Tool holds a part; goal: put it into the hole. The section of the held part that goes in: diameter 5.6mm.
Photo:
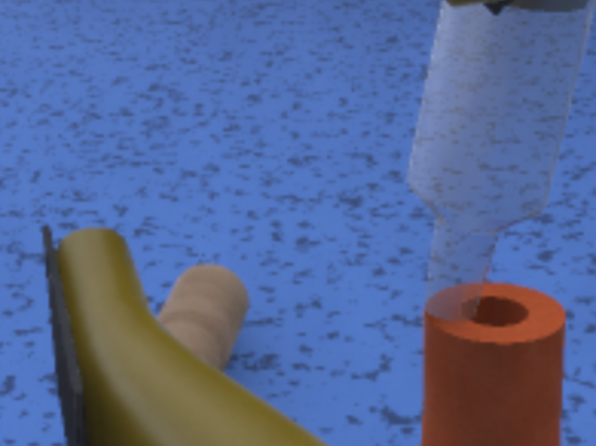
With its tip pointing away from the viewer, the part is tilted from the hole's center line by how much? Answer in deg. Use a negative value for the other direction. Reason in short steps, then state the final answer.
If it were straight, the part would be seen about 64° from end-on
It's seen about 64° from end-on
Its top leans 64 - 64 = 0°
Answer: 0

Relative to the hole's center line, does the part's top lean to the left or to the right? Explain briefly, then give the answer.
Tip at [449, 310]
20 mm back along its center line: [495, 102]
If it were straight, that would be at [452, 98]
The difference has a component of 43.1 px to the right
At about 12.34 px/mm, that's 43.1 / 12.34 = 3.5 mm
Its top leans asin(3.5 / 20) = 10° that way, so its tip points to the left
Answer: Right

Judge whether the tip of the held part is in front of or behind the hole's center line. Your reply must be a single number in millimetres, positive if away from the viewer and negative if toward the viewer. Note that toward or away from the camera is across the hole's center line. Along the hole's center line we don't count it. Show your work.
Tip at [449, 310], hole at [493, 311]
Gap along the axis ≈ 0.5 mm
Pushed straight in, it lands at [449, 314]
Its miss has a component of 5.9 px toward the viewer
Scale that way ≈ 4.98 px/mm
Offset = 5.9 / 4.98 = 1.2 mm
Answer: -1.2
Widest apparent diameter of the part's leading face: 51 px
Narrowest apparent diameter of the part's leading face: 22 px
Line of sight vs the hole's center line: 64 degrees
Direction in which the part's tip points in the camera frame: [-0.08, 0.92, 0.39]
